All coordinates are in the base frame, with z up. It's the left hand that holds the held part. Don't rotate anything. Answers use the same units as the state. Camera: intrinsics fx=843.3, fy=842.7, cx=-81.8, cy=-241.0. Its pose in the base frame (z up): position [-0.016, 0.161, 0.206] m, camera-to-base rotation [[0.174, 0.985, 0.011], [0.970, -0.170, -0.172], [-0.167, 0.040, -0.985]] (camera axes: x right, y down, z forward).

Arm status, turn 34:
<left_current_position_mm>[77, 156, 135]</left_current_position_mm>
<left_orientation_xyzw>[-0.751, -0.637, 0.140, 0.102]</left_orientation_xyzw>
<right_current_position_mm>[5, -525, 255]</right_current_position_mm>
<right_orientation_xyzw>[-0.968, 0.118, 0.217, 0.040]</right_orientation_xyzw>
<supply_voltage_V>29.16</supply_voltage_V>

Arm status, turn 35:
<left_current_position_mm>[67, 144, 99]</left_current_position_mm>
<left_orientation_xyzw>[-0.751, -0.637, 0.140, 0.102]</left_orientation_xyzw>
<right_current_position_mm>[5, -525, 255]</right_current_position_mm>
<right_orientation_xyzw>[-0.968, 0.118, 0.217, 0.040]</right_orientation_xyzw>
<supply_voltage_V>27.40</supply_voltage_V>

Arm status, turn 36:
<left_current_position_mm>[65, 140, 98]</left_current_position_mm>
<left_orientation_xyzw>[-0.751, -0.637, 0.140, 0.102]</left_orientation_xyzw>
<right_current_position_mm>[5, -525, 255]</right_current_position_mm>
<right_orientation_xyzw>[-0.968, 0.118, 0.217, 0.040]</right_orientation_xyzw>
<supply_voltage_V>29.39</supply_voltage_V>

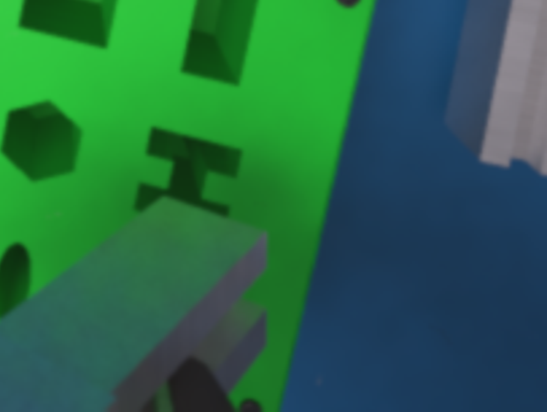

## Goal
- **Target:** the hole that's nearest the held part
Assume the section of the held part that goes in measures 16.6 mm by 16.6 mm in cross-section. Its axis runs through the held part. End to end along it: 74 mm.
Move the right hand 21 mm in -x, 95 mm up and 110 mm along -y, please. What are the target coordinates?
[-16, -635, 350]
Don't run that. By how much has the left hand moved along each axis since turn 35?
[-2, -4, -1]
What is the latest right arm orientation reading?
[-0.968, 0.118, 0.217, 0.040]
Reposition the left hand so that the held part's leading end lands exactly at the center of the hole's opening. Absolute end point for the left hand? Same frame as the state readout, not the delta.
[66, 140, 70]
